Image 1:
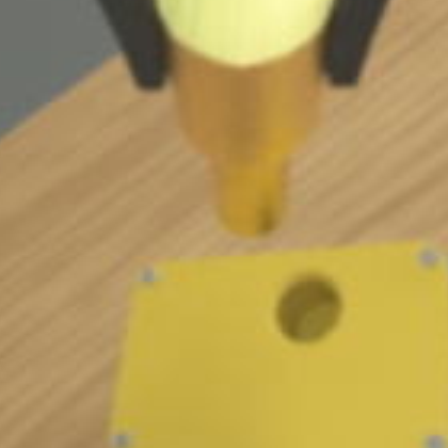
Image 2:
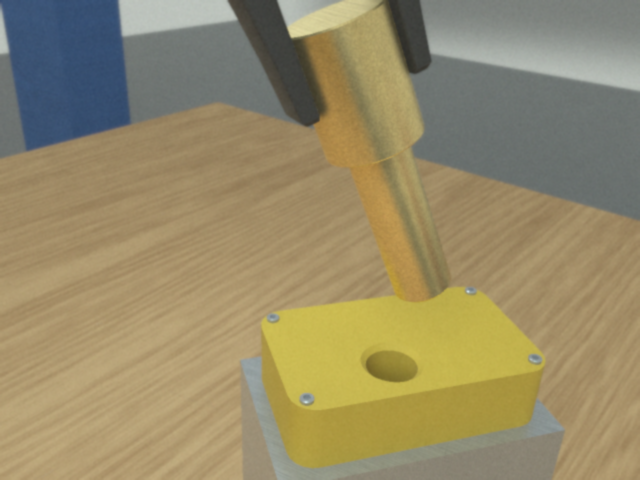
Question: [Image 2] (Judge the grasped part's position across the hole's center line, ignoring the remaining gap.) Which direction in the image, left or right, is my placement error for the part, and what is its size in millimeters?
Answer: Right, 7.5 mm
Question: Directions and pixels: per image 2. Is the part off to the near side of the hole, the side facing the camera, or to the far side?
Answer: near
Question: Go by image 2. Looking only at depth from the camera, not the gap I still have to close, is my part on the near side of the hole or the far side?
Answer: It's on the near side.
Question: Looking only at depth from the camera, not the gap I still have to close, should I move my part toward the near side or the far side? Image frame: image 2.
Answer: Toward the far side.
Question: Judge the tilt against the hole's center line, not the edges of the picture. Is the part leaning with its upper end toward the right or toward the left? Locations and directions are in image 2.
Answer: Its upper end is leaning toward the left.
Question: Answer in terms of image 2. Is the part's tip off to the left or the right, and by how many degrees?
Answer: The right, 21°
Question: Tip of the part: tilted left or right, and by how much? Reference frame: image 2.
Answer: Right by 21°
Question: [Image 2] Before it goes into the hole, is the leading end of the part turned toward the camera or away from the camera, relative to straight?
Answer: away
